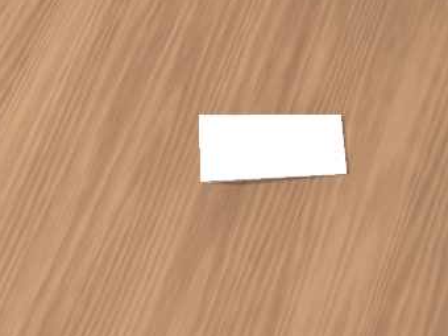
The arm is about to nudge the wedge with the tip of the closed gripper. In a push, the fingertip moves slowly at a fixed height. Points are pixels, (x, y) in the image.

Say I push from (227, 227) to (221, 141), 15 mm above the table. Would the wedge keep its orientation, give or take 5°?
No.
